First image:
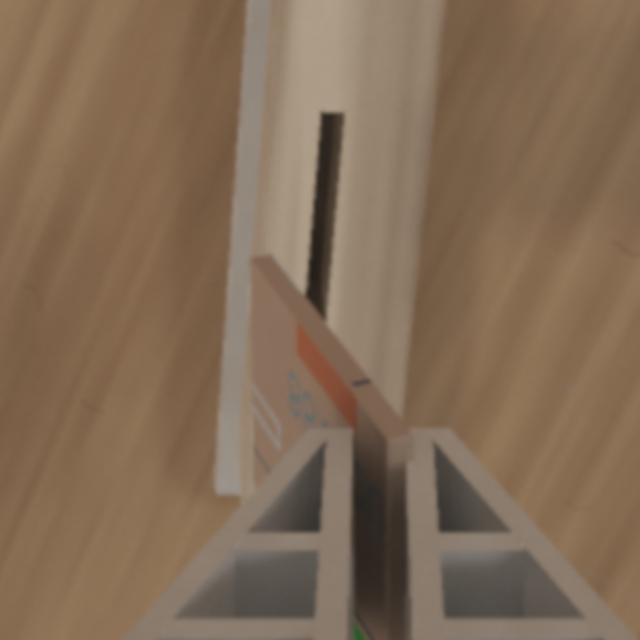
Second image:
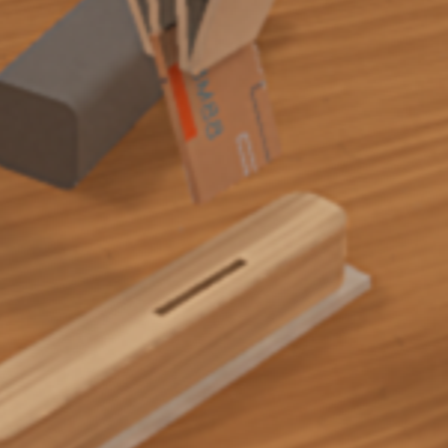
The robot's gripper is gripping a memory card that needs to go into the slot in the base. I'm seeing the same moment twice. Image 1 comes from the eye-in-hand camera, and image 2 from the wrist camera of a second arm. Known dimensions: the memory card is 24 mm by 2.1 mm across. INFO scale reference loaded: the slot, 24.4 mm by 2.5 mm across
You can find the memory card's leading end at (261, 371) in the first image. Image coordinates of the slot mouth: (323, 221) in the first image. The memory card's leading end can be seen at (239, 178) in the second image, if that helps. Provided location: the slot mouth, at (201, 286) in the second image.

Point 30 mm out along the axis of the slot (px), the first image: (339, 361)
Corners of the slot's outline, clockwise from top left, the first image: (320, 111), (345, 112), (326, 327), (302, 326)
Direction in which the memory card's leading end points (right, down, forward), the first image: [-0.39, -0.36, 0.85]
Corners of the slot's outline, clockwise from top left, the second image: (152, 311), (239, 257), (248, 262), (161, 317)
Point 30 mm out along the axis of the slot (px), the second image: (199, 154)
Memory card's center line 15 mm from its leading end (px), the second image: (220, 102)
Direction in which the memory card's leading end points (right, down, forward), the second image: [0.29, 0.88, 0.36]
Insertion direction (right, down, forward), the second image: [0.11, 0.78, 0.61]
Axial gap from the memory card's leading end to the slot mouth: 26.0 mm
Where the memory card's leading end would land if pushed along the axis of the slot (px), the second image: (239, 293)
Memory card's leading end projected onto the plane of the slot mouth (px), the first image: (256, 249)

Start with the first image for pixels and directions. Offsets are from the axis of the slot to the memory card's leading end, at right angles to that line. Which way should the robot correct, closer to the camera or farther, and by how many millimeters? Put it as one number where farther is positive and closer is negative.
-2.5 mm

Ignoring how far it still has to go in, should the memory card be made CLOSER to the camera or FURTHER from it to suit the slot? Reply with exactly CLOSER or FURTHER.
CLOSER

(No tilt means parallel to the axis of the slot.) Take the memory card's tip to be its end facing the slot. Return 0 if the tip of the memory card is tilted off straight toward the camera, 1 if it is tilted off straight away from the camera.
0

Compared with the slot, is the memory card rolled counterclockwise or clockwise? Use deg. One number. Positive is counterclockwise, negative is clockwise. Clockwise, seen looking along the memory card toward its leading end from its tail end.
+5.1

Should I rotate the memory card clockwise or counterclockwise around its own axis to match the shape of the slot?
Clockwise

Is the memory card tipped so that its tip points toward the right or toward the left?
Its tip points toward the left.

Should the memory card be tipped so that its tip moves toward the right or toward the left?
Its tip should move toward the right.
